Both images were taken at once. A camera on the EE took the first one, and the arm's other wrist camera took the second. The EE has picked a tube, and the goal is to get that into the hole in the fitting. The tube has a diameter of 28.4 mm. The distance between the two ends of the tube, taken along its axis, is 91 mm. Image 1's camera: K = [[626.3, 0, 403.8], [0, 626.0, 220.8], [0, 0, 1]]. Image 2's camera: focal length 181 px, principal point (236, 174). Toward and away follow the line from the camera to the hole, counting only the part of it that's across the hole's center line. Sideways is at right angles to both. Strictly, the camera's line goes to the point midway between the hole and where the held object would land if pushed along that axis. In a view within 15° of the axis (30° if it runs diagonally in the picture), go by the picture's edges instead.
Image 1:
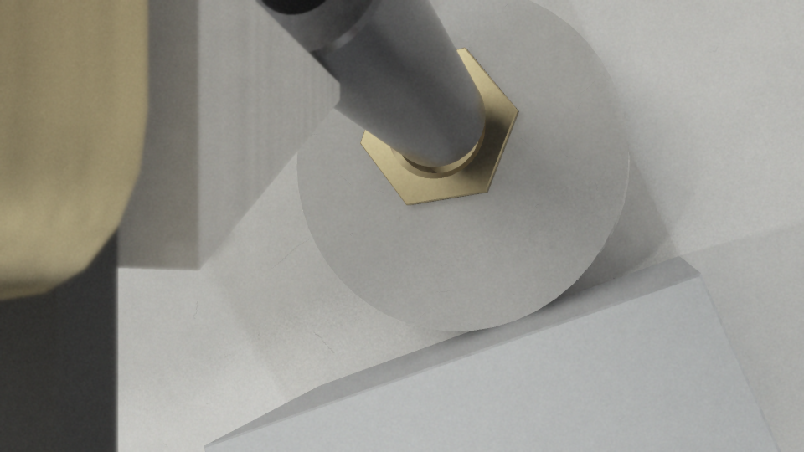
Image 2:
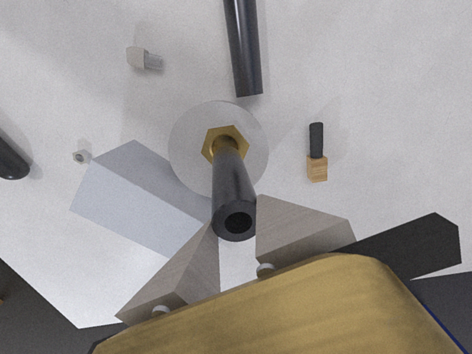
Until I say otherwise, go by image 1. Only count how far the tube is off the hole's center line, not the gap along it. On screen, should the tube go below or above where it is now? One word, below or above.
below
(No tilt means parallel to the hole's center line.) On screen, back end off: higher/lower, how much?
Higher, 6°
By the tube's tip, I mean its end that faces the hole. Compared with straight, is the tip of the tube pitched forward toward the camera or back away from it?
The tip is pitched back away from the camera.
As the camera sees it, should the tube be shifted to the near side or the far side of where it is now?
the far side
